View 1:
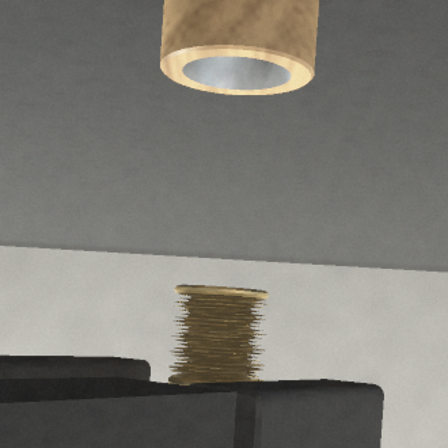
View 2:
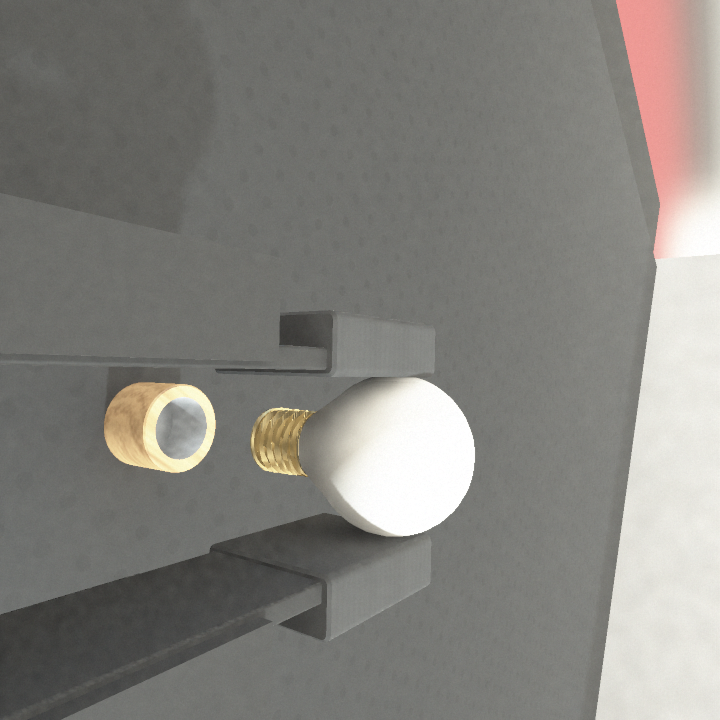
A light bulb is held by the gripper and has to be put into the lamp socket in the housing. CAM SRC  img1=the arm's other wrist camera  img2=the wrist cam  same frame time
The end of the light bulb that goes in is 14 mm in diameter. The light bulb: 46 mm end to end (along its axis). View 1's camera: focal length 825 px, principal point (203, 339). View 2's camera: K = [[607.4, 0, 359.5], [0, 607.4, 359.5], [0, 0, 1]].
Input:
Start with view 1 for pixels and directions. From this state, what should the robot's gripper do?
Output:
It's lined up and straight, so slide it straight in.
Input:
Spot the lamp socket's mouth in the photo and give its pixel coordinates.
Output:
(236, 74)
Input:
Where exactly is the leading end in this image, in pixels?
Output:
(221, 288)
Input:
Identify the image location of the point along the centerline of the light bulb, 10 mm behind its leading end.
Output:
(217, 358)
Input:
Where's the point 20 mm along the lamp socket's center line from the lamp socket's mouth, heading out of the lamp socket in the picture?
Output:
(227, 215)
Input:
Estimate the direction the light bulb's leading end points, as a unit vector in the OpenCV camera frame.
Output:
[0.07, -1.00, -0.02]
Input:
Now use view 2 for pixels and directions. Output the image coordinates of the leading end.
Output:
(271, 438)
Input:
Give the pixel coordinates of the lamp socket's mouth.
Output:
(182, 428)
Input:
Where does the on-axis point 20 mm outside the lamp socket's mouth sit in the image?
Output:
(238, 434)
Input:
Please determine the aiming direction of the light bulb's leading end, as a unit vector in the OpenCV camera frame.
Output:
[-0.81, -0.01, 0.58]
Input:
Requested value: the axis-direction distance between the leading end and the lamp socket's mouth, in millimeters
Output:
30.3 mm
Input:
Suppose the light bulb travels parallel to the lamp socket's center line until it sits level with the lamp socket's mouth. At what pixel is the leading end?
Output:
(182, 428)
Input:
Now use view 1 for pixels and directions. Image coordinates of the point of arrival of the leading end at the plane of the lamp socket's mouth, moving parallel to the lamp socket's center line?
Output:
(236, 74)
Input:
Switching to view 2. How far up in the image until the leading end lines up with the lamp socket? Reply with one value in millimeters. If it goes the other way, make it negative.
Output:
+0.1
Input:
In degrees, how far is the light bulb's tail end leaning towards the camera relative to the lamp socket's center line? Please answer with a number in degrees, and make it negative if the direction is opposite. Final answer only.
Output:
0
